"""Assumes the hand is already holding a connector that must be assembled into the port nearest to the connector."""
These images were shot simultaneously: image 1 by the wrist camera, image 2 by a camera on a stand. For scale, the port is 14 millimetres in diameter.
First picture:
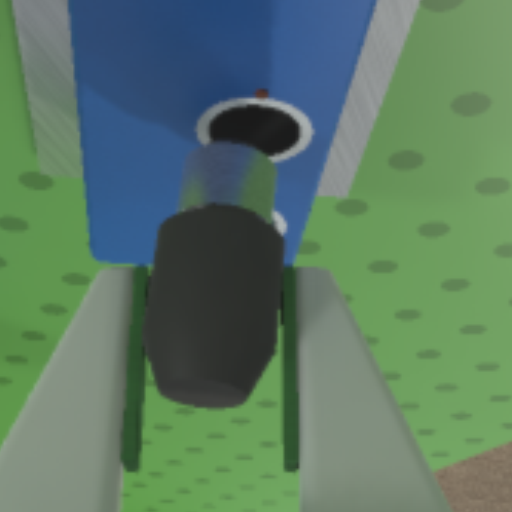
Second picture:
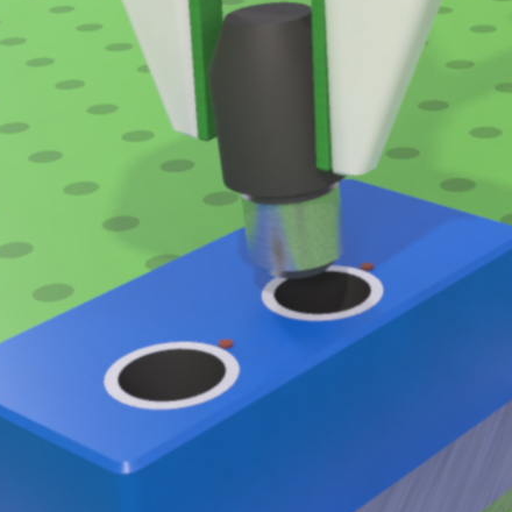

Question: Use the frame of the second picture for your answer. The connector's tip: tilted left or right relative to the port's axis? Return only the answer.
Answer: Right

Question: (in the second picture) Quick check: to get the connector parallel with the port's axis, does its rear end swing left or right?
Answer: Right

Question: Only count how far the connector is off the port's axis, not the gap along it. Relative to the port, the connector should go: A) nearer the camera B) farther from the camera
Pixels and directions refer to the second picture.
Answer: A

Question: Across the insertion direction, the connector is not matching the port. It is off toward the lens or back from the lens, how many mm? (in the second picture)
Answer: Back from the lens, 1 mm.

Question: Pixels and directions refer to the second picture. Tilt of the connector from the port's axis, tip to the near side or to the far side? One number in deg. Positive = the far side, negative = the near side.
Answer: -2

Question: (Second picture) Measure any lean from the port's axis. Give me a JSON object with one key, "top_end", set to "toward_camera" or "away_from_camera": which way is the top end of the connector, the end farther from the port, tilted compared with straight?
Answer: {"top_end": "away_from_camera"}

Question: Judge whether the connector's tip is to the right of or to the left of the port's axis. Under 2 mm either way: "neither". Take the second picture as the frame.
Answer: Left

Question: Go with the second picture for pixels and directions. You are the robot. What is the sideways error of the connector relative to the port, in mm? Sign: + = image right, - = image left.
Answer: -3 mm
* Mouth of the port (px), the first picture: [254, 132]
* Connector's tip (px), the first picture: [231, 157]
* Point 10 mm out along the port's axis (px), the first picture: [252, 189]
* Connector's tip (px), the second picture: [299, 264]
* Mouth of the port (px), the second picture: [322, 292]
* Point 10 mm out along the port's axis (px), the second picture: [319, 228]
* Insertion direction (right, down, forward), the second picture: [0.02, 0.91, 0.42]
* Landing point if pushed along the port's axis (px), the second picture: [300, 289]
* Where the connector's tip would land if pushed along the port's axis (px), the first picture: [232, 134]

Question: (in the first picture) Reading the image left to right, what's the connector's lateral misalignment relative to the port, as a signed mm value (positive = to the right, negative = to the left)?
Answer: -3 mm

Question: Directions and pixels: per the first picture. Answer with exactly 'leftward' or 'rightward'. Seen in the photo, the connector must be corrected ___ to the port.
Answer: rightward
